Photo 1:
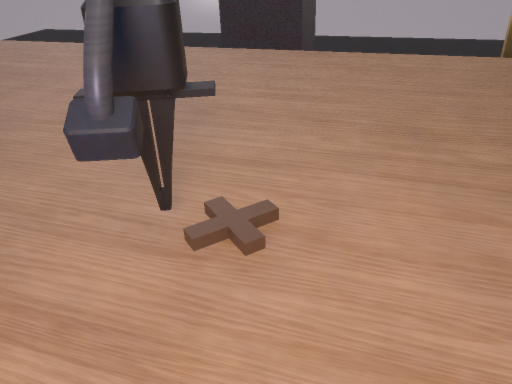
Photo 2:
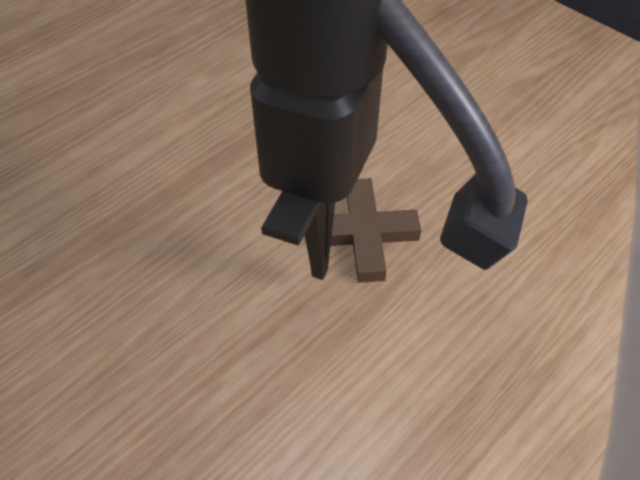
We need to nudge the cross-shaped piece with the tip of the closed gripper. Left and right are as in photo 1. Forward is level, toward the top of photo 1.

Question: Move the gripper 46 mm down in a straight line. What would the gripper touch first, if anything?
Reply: The table
